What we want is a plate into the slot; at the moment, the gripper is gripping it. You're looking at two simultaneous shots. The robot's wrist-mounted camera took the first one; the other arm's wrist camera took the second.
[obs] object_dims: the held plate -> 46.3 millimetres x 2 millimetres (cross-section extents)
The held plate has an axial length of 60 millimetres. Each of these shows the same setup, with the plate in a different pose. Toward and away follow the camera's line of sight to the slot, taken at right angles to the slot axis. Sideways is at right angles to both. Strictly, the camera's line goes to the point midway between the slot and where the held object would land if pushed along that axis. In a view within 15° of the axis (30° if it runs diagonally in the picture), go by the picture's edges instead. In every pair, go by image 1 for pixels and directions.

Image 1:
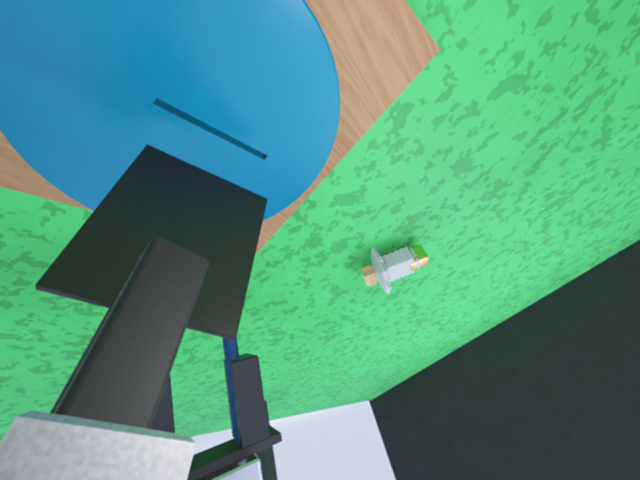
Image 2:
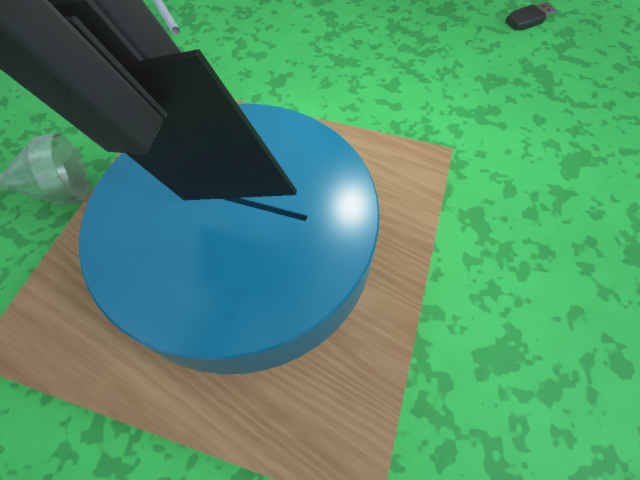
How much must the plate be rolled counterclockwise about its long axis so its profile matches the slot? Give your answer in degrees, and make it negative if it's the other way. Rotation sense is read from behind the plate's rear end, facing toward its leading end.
-9
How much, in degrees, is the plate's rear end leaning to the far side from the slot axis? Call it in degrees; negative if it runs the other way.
0
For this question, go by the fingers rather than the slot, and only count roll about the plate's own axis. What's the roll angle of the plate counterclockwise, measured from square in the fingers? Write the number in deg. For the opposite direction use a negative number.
9
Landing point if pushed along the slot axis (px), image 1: (209, 149)

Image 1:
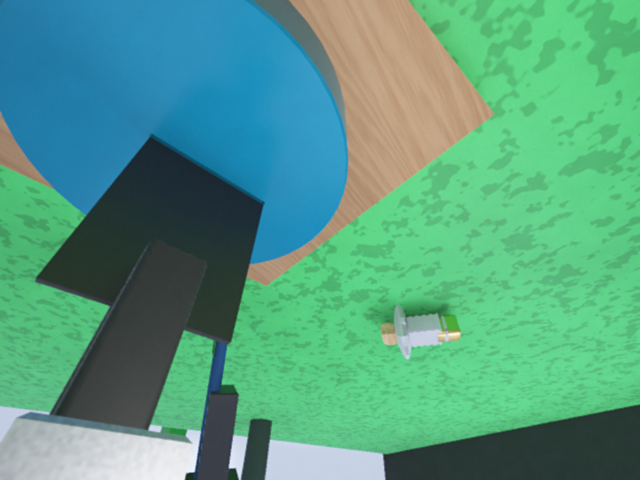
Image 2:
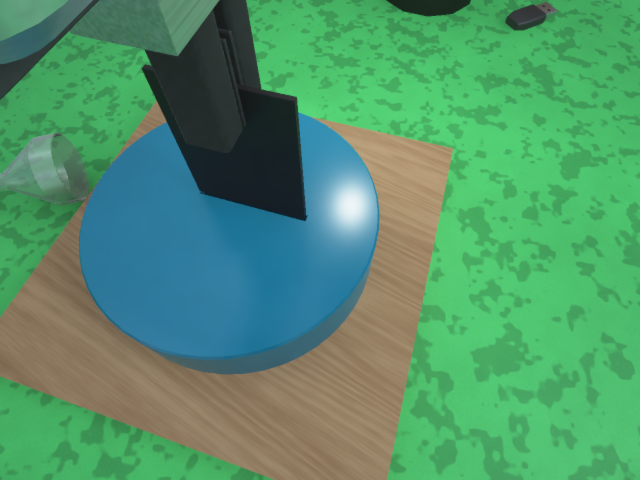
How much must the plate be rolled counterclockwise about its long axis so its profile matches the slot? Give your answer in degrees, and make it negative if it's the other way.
0
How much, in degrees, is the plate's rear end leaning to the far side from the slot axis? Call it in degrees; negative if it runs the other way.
0
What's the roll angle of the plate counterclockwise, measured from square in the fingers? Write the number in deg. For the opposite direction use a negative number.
0
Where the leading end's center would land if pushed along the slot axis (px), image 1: (211, 173)

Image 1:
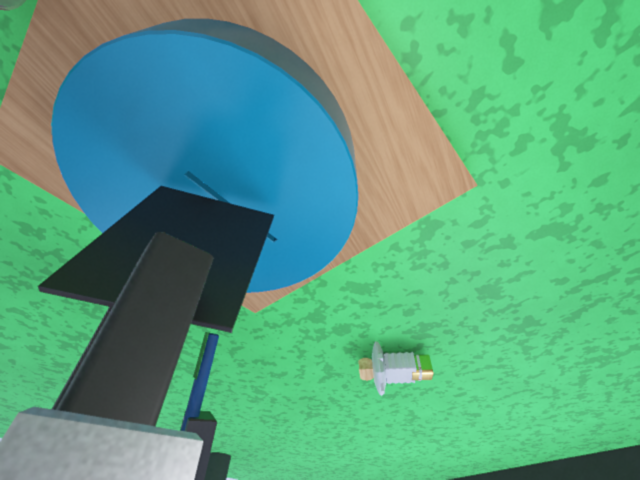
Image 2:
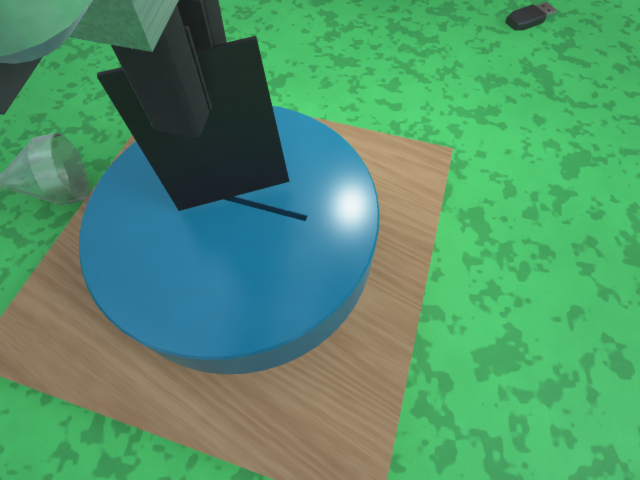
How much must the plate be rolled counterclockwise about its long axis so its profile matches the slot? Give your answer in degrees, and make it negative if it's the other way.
-33
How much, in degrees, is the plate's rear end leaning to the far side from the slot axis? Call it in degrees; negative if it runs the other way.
-7
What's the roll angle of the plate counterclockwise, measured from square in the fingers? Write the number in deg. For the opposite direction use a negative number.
27
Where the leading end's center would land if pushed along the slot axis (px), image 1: (220, 198)

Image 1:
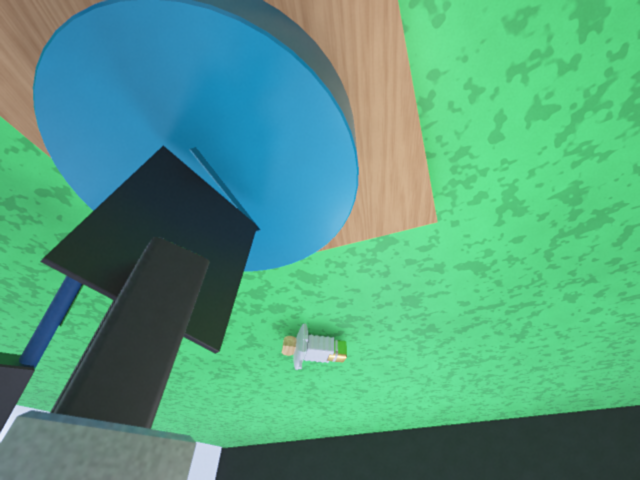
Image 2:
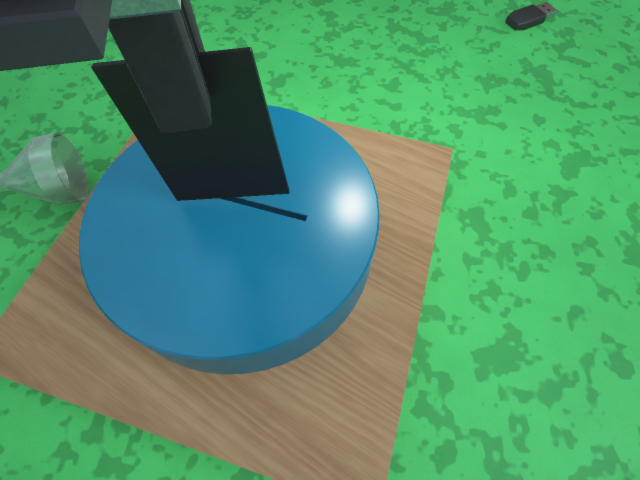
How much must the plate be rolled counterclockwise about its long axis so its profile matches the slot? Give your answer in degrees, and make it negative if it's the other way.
-17
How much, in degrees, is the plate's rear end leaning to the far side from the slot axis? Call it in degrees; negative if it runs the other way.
-7
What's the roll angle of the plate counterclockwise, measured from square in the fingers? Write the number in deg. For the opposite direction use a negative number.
-10
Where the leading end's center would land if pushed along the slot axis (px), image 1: (216, 183)

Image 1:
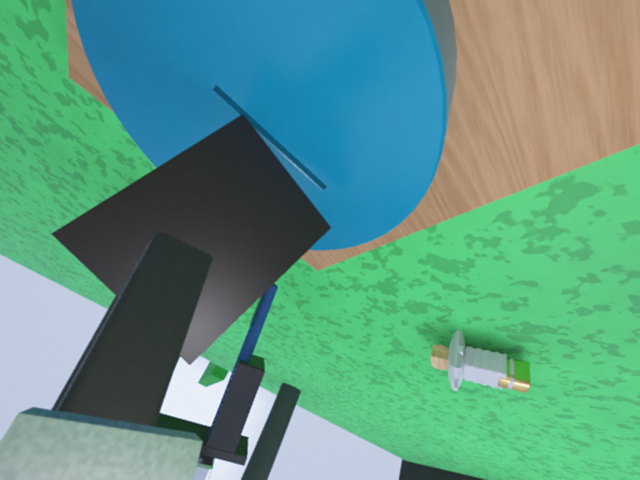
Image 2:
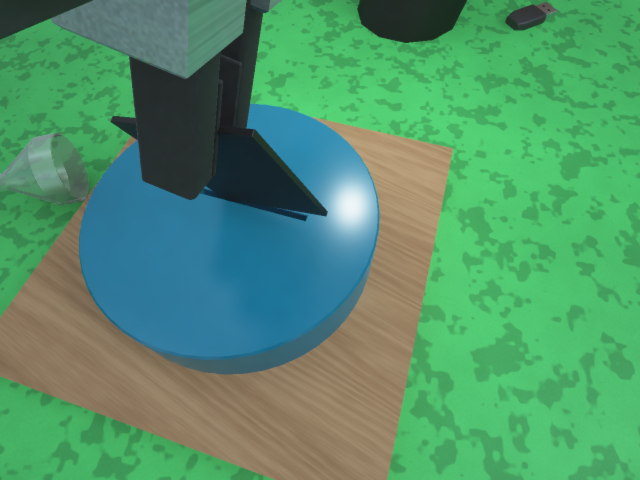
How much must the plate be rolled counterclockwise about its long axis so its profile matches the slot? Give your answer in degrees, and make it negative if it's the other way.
1
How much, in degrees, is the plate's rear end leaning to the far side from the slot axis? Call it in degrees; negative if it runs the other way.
16
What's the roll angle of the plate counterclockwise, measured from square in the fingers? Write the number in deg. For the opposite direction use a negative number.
-8
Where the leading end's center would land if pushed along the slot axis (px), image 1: (295, 164)

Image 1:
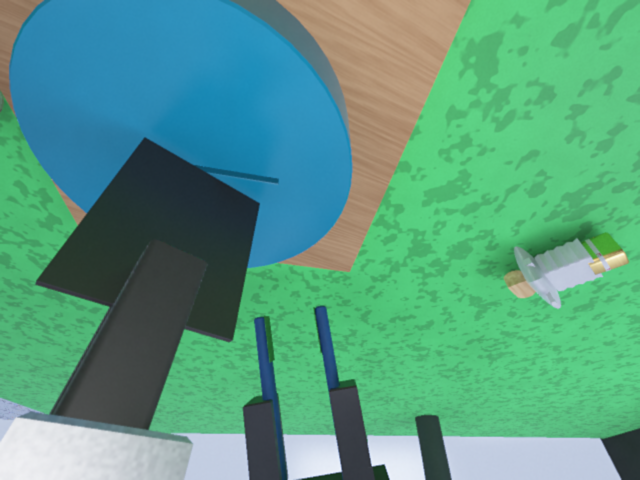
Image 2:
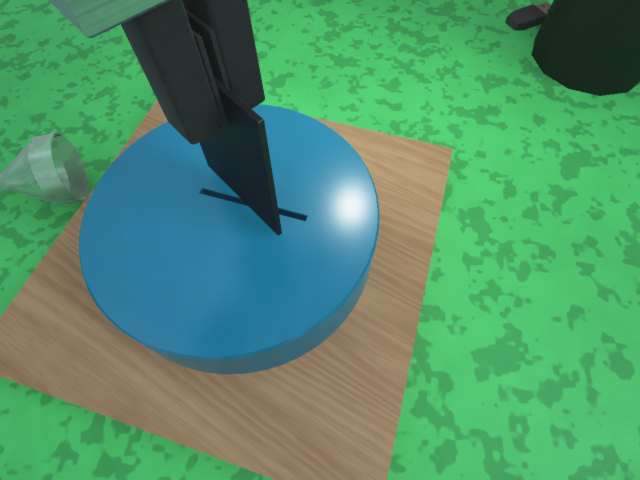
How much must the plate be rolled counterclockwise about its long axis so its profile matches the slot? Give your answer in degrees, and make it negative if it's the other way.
30
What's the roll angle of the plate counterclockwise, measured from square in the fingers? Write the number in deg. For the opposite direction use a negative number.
0
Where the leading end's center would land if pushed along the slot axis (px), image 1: (208, 170)
